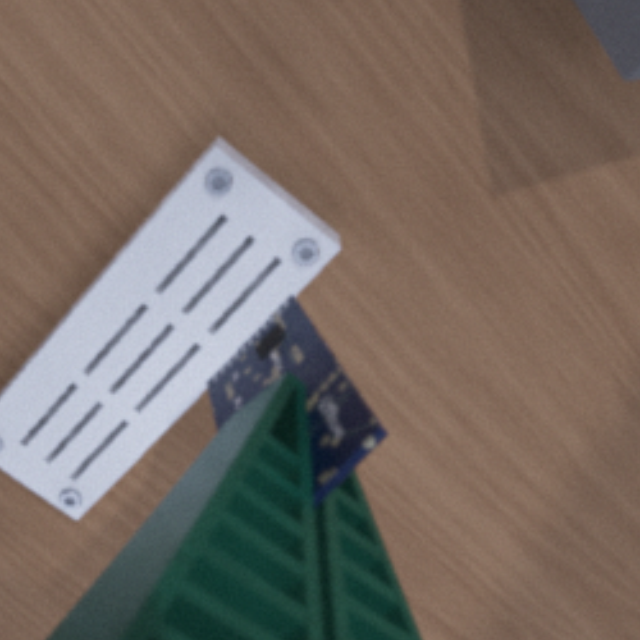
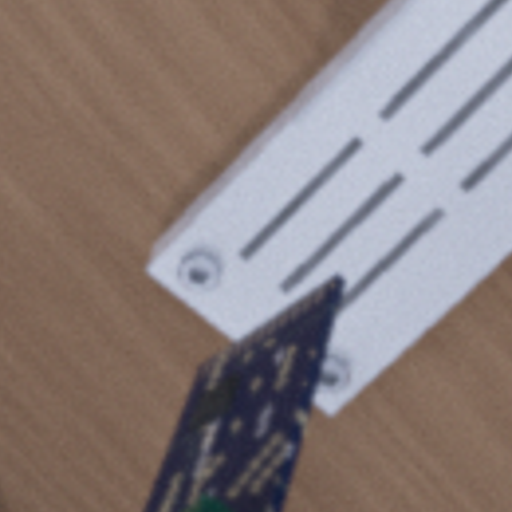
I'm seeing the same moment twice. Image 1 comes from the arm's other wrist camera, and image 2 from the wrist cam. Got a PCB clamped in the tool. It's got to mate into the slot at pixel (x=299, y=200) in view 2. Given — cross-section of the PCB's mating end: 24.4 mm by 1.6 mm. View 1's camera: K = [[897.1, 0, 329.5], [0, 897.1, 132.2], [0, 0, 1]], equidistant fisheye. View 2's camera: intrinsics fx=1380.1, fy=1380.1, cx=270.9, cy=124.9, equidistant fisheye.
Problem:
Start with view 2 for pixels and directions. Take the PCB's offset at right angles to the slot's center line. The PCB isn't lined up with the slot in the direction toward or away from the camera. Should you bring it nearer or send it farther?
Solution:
Nearer

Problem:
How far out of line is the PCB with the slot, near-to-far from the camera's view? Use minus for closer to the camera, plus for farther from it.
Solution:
+3.9 mm

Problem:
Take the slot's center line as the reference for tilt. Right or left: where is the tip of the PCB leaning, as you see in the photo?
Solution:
right

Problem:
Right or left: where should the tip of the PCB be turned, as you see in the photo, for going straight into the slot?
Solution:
left

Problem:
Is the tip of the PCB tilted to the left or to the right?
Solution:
The tip is tilted to the right.

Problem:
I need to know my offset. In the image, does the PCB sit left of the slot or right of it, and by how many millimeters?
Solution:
Left of it, 2.3 mm

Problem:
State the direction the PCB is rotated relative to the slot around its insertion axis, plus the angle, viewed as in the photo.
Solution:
clockwise, 4°

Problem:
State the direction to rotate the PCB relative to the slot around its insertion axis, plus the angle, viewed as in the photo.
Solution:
counterclockwise, 4°

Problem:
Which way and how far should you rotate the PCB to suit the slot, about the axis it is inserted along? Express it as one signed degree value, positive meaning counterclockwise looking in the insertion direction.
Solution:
+4°

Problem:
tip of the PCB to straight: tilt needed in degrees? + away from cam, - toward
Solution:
+11°
